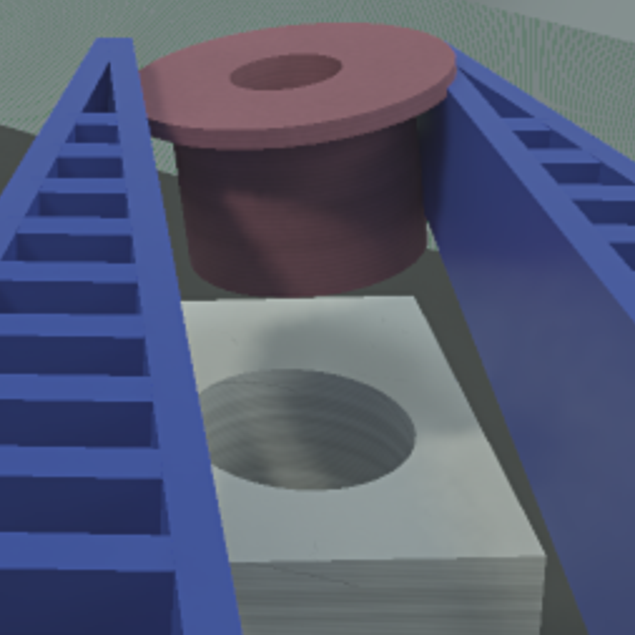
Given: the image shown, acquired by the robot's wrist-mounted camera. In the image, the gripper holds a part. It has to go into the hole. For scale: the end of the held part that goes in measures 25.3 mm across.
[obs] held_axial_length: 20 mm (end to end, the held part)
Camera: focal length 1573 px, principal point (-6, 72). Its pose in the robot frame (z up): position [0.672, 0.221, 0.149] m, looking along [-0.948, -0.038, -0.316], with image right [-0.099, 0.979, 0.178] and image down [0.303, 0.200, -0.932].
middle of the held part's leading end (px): (306, 245)
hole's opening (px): (298, 425)
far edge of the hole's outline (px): (299, 369)
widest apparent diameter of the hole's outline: 233 px
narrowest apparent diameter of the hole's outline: 120 px
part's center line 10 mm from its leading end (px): (296, 159)
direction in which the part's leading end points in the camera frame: [0.17, 0.95, 0.28]
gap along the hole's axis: 22 mm
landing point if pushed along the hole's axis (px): (302, 422)
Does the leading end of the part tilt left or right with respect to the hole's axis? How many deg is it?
8° right
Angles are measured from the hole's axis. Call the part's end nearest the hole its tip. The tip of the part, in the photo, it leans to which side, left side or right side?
right
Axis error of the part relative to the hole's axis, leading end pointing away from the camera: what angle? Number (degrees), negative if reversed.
-1
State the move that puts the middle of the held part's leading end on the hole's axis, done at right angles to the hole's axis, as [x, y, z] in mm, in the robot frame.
[0.7, -0.5, -0.1]
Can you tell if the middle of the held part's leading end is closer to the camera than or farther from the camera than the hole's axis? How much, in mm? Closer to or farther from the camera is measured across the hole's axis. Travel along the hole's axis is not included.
1 mm farther
